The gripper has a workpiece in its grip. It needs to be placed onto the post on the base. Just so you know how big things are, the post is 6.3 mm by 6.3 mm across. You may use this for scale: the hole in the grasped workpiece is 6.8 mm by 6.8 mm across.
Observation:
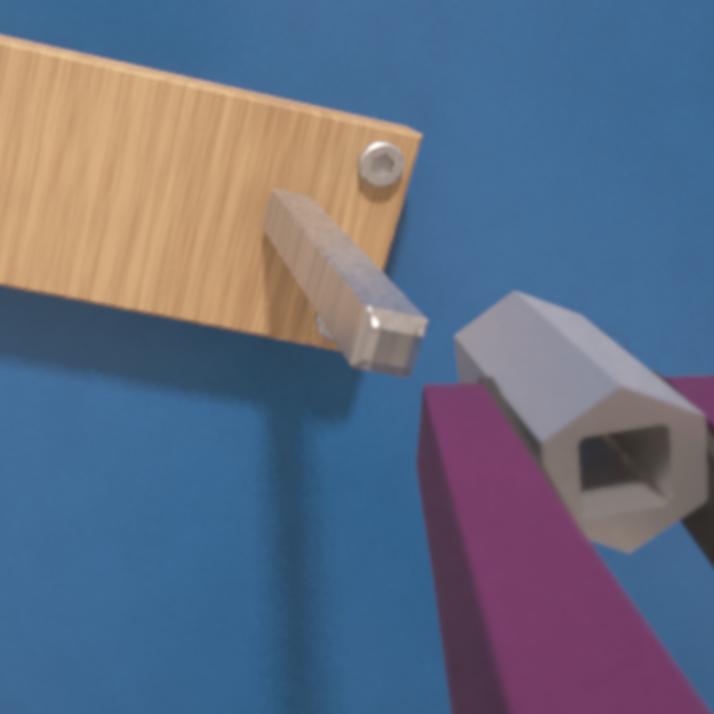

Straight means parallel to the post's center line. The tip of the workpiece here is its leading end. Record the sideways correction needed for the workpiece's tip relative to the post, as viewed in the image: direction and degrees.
Left, 3.1°
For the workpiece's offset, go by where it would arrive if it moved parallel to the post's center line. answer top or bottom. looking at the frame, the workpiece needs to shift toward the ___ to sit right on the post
top
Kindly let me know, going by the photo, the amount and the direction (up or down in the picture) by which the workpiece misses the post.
Down, 1 mm
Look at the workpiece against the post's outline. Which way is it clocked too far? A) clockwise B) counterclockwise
B
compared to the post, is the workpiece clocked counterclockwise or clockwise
counterclockwise
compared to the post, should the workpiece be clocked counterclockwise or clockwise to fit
clockwise
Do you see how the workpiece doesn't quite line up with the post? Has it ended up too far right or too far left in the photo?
It's ended up too far right.
